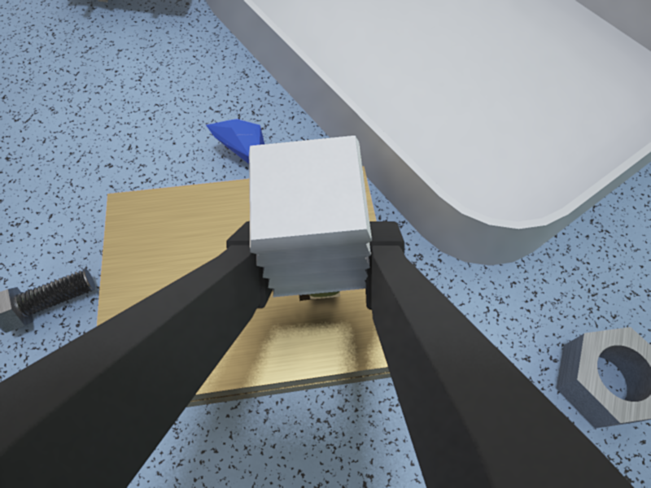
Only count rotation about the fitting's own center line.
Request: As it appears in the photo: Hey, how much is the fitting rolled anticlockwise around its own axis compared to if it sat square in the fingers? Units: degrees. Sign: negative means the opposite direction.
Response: 6
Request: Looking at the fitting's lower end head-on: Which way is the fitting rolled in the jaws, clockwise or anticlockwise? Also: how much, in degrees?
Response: clockwise, 6°
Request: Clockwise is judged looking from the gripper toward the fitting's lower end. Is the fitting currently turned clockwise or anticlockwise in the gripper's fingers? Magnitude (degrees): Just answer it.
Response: anticlockwise, 6°
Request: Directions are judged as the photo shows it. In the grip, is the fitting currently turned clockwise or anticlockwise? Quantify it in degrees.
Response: anticlockwise, 6°
